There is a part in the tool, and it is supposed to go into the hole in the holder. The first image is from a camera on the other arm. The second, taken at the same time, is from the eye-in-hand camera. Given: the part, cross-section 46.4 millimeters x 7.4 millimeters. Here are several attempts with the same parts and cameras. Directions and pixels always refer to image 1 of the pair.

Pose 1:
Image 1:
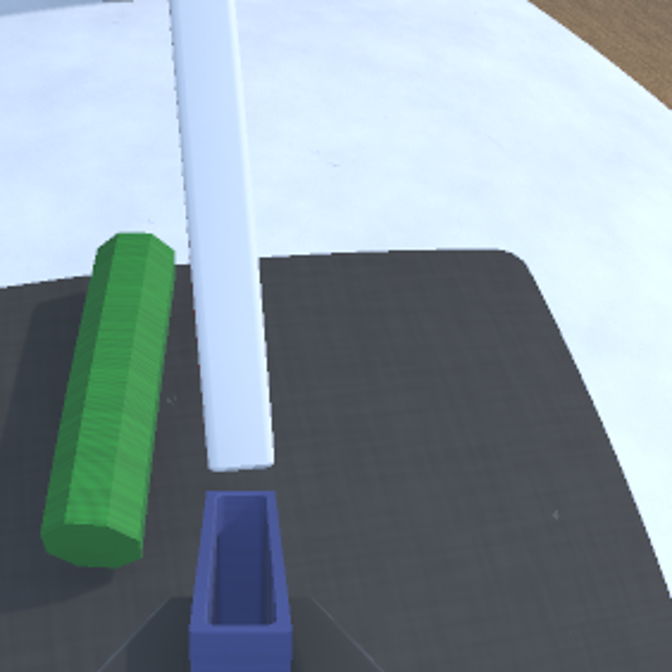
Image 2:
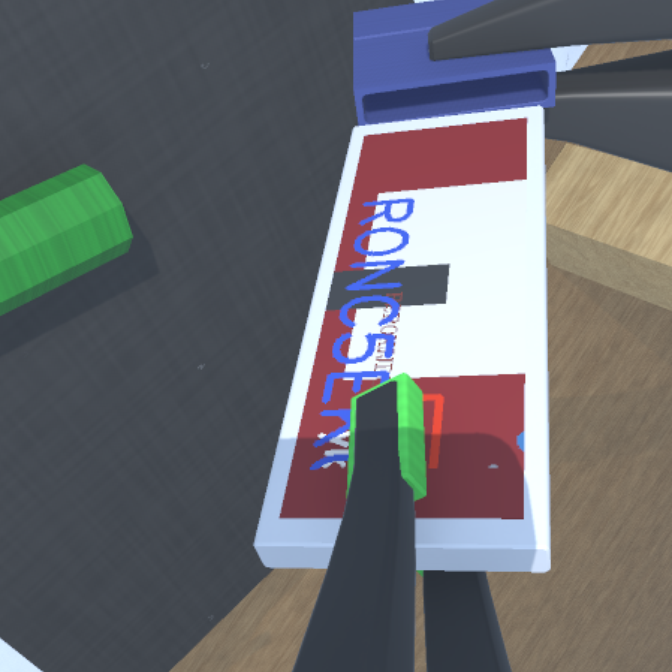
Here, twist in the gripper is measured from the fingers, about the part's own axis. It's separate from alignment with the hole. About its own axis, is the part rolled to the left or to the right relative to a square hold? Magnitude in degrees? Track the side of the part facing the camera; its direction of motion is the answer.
left, 24°

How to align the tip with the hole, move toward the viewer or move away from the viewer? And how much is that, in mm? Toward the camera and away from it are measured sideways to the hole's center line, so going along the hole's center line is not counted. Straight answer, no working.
toward, 3.2 mm

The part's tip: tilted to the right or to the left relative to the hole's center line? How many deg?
right, 5°

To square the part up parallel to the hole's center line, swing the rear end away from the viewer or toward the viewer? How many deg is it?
toward, 9°

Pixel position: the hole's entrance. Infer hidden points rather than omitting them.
(240, 546)

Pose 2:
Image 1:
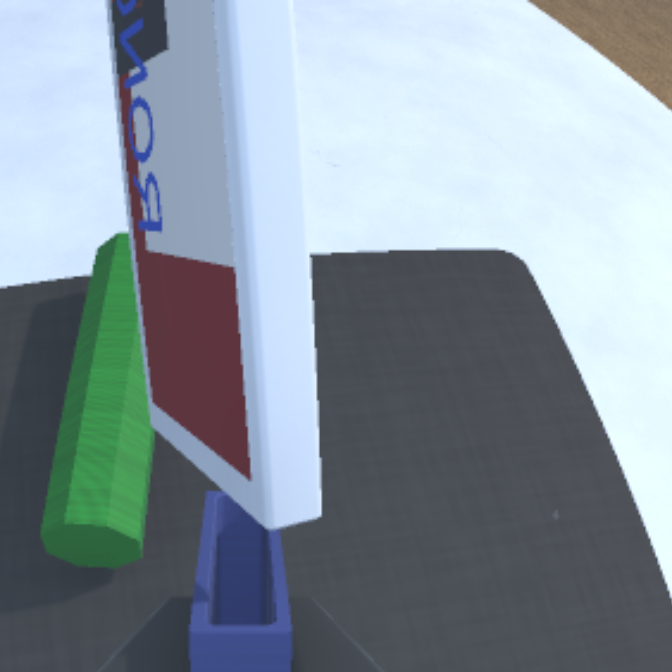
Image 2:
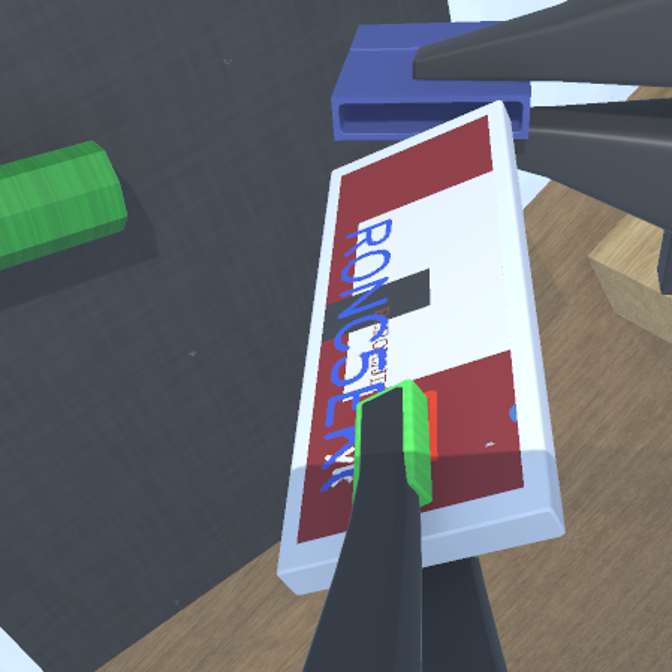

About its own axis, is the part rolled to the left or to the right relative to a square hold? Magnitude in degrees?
left, 8°

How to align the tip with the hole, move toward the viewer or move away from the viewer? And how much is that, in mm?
toward, 1.9 mm

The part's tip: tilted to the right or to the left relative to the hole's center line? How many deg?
right, 4°

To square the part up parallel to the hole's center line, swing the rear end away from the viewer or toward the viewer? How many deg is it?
away, 5°

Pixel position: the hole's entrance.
(240, 546)

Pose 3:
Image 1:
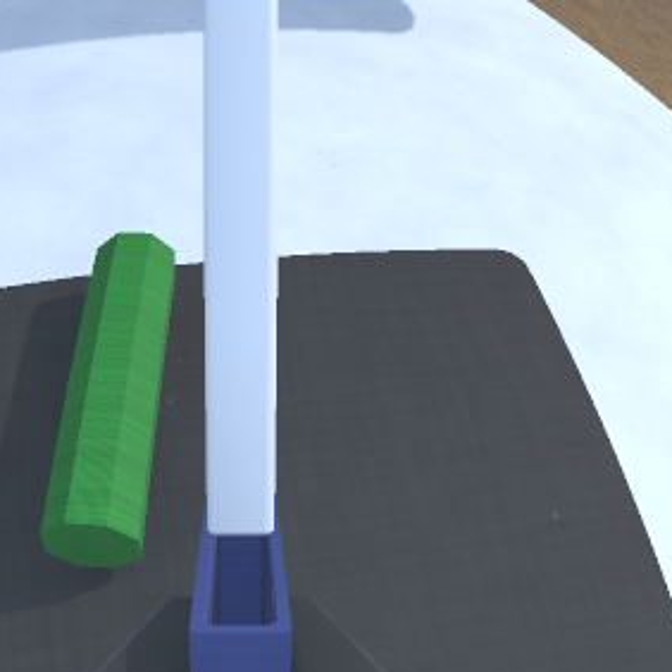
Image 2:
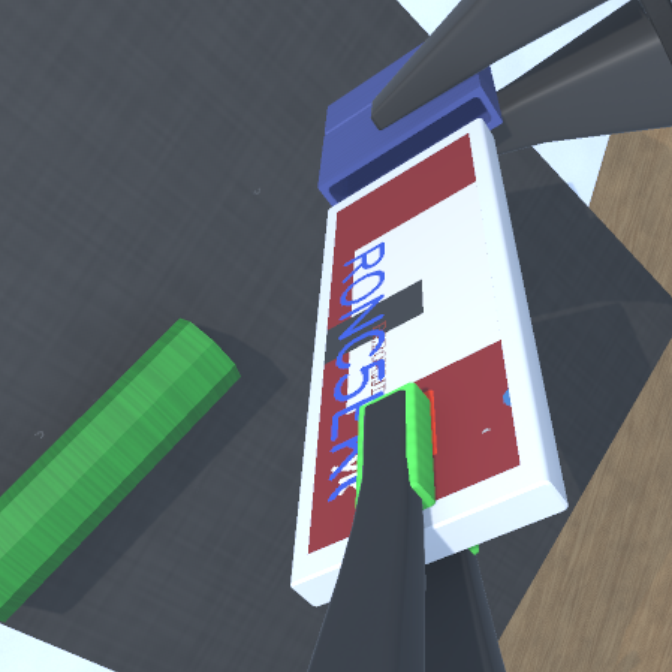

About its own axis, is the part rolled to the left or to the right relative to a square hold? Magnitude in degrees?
0°

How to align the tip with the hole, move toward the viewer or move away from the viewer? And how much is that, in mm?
0.0 mm

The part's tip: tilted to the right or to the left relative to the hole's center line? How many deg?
0°

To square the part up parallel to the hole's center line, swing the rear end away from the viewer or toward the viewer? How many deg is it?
0°

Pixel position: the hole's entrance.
(240, 546)

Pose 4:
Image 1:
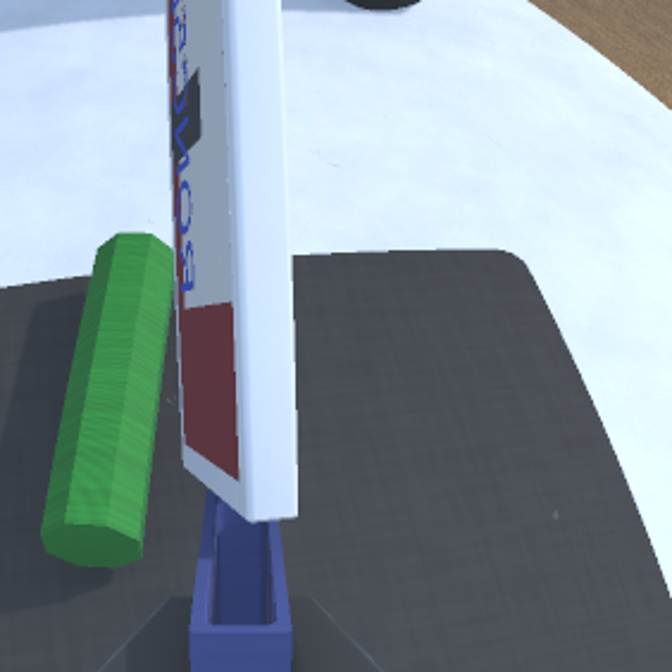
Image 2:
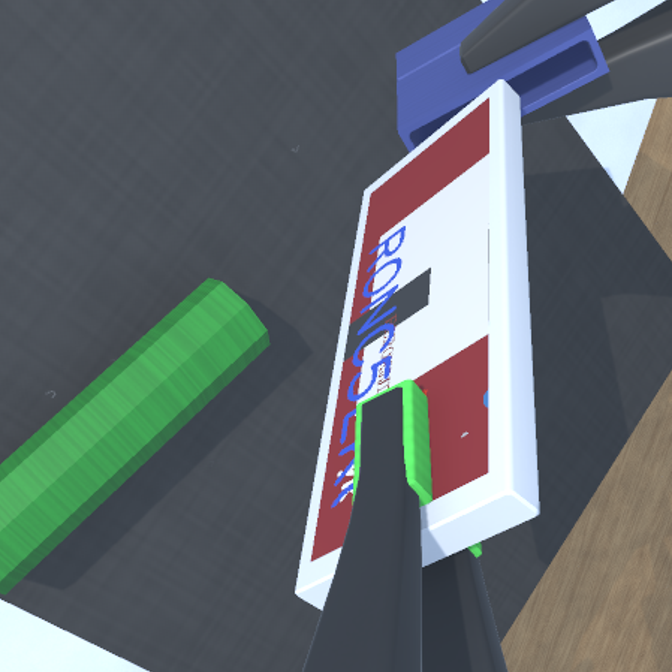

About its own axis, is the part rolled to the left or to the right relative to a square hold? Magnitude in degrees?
right, 11°

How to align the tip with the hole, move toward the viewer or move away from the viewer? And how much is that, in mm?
toward, 18.0 mm

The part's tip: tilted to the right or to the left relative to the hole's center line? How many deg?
right, 2°

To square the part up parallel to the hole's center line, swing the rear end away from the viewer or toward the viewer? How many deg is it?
toward, 6°

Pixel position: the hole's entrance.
(240, 546)
